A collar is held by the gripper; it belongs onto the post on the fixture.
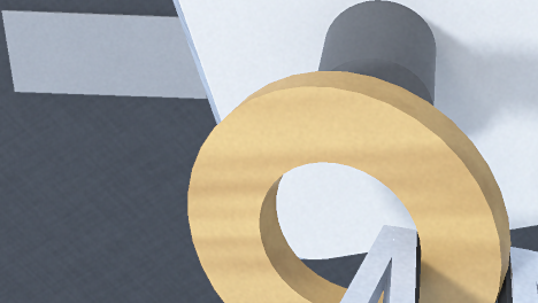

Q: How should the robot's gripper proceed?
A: Swing the collar's rear end 17° right and 4° to the far side, pivoting on its leading end. Move the collar 4 mm to the near side. Then push it straight on.

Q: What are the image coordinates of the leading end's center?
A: [353, 219]

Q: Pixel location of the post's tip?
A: [372, 111]

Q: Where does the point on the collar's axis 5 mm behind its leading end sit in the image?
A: [339, 238]

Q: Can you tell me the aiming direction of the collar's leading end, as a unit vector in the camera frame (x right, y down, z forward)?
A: [0.27, -0.32, 0.91]

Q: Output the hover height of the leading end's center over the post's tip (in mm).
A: 21

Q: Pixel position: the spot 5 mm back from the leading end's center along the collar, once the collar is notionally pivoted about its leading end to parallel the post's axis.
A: [350, 243]

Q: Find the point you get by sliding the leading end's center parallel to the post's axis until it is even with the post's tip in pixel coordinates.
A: [365, 134]
